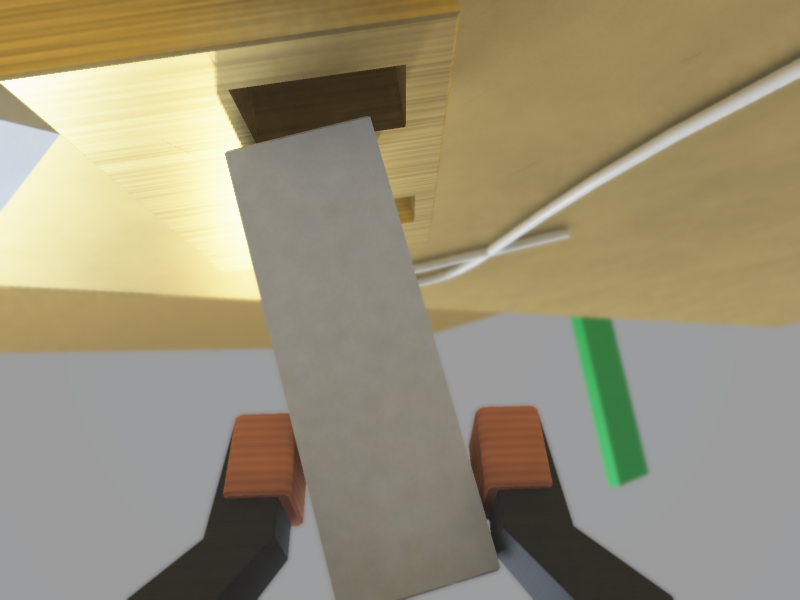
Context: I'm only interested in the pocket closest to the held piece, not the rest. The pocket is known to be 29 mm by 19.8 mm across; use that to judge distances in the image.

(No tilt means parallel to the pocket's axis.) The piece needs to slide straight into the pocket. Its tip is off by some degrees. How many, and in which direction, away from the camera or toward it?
4 degrees, toward the camera.
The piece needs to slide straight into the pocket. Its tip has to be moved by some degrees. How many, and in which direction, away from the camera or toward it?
4 degrees, away from the camera.
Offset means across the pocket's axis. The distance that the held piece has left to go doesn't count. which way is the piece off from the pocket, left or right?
left
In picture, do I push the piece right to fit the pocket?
Yes
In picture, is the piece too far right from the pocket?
No
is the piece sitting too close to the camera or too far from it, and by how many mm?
too far from the camera, 10 mm
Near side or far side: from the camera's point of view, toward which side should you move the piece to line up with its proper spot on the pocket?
Near side
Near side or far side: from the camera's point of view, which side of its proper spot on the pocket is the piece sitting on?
Far side
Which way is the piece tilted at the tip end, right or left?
Left
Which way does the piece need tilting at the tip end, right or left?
Right
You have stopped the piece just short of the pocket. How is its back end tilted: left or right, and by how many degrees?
Right, 7°
